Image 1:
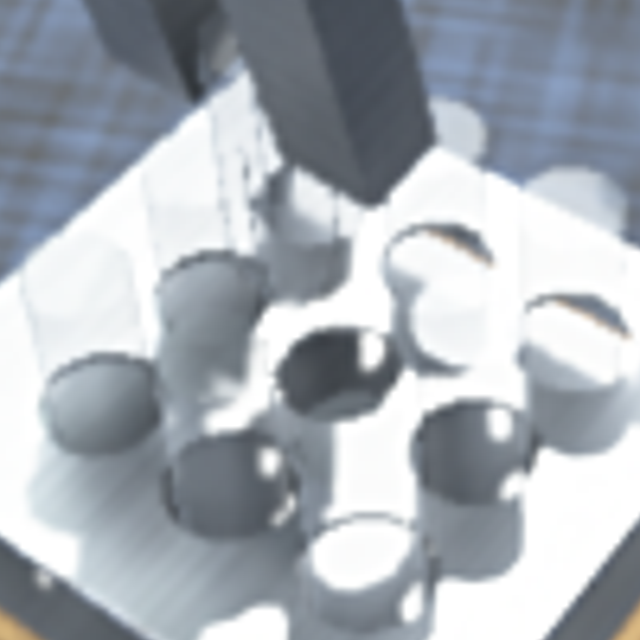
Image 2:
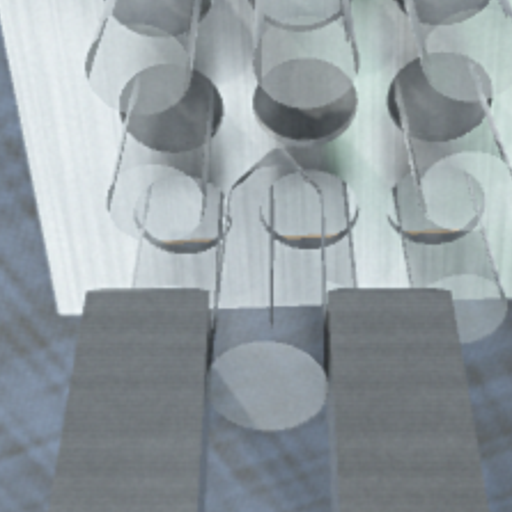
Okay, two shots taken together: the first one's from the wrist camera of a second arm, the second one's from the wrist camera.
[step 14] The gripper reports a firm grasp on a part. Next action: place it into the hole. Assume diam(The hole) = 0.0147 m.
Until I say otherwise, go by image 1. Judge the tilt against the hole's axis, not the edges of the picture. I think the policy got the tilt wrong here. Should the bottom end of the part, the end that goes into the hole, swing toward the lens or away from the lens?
away

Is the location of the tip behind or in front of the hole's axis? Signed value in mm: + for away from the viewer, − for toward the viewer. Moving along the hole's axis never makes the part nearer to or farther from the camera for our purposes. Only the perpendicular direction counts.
1.3

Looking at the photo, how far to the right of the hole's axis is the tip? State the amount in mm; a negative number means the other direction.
-4.3
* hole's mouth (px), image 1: (338, 370)
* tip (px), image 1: (293, 308)
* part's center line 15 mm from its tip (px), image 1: (280, 213)
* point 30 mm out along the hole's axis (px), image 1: (321, 187)
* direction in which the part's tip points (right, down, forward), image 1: [0.05, 0.76, 0.65]
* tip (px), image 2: (277, 157)
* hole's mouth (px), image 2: (305, 103)
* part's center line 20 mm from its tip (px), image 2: (273, 255)
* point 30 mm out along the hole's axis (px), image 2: (313, 242)
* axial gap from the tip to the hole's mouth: 9.9 mm
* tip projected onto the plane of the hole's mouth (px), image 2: (277, 117)
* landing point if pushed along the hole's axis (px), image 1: (299, 366)
